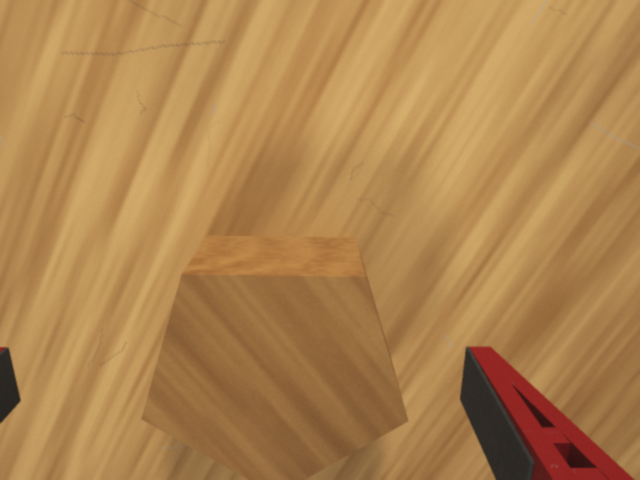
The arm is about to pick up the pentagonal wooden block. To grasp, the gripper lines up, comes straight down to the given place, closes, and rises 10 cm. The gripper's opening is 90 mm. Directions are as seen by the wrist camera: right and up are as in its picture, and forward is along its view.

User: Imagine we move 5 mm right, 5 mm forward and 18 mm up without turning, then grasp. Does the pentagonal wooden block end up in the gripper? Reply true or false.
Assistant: false
